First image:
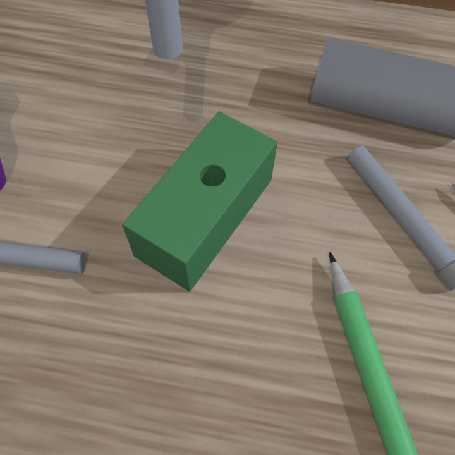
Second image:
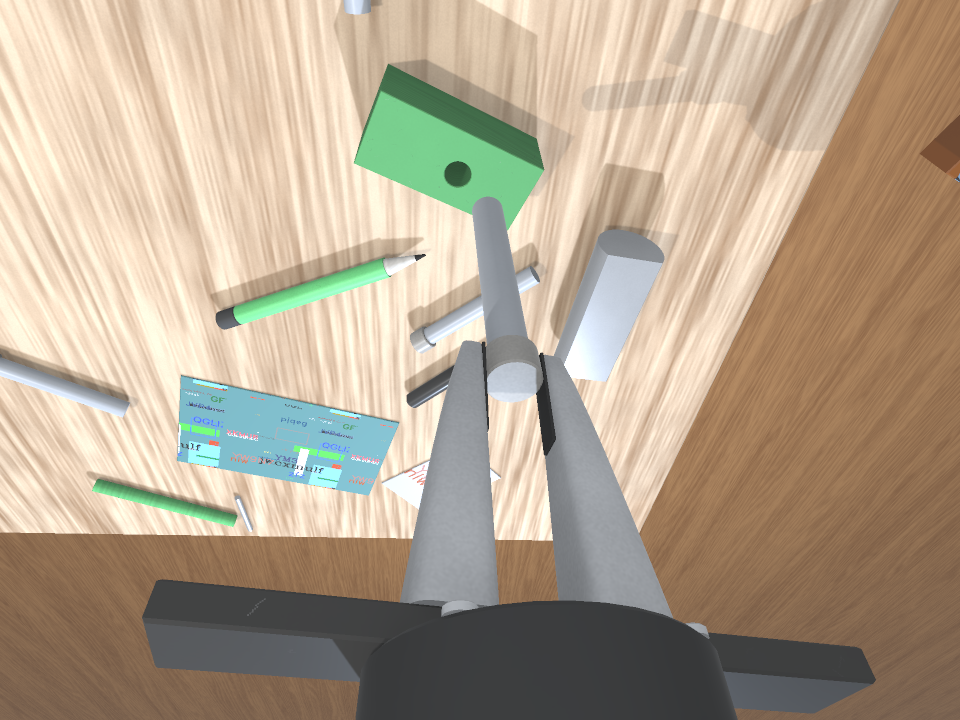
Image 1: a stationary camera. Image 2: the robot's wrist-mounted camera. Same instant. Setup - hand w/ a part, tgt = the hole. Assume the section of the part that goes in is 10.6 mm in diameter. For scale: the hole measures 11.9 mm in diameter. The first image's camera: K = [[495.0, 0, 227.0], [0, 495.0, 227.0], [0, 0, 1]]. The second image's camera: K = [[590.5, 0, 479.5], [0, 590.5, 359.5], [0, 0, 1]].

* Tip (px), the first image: (168, 48)
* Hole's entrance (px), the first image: (212, 175)
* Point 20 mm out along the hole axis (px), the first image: (211, 148)
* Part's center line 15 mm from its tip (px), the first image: (163, 12)
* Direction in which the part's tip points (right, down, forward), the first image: [0.00, 0.50, 0.87]
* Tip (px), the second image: (487, 210)
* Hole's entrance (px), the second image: (457, 174)
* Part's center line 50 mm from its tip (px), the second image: (500, 295)
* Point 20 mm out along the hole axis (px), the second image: (457, 196)
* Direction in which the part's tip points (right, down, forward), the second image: [-0.06, -0.66, 0.74]
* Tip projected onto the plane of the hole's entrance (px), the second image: (481, 137)
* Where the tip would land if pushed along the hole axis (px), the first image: (180, 153)

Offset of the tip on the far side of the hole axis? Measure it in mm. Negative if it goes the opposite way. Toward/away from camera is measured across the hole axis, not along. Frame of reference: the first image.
13

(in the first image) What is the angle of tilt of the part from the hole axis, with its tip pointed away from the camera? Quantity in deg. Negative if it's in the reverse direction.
-2

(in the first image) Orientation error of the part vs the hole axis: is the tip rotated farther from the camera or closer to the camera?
Closer

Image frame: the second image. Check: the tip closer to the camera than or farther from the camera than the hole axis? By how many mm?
Closer, 16 mm

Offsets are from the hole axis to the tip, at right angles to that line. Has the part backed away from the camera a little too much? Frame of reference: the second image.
No

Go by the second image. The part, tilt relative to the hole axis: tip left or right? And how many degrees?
Left, 2 deg

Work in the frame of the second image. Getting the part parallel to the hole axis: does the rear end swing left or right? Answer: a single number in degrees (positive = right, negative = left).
-2
